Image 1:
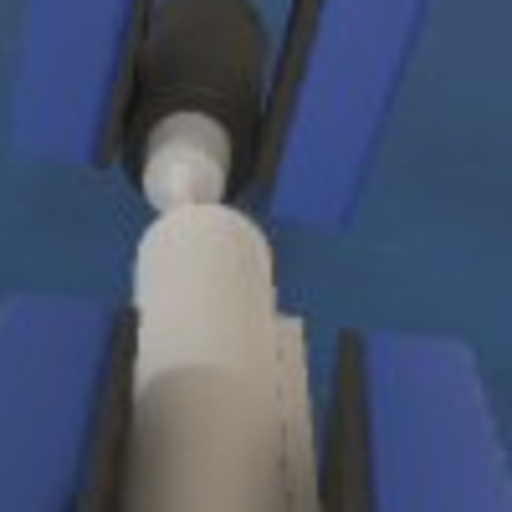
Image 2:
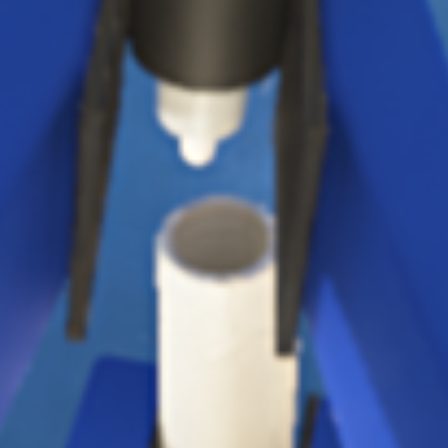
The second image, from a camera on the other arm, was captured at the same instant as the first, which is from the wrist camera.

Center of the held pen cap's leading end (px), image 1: (204, 263)
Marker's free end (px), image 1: (180, 206)
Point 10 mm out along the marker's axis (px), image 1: (173, 248)
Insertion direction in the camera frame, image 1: [-0.02, -0.51, 0.86]
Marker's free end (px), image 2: (198, 153)
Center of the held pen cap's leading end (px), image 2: (220, 237)
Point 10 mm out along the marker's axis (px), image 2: (192, 221)
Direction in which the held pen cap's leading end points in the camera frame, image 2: [0.04, -0.81, -0.59]
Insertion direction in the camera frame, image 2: [0.10, -0.80, -0.59]
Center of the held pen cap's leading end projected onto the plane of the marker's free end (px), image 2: (228, 156)
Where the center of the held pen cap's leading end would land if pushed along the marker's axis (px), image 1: (210, 212)
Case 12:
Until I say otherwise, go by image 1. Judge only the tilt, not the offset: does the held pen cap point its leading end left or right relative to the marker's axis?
Left
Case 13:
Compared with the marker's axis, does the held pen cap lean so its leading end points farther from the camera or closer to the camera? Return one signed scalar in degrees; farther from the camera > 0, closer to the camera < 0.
0
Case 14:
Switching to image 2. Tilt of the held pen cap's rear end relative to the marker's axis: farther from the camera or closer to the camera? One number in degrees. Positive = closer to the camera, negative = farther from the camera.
0
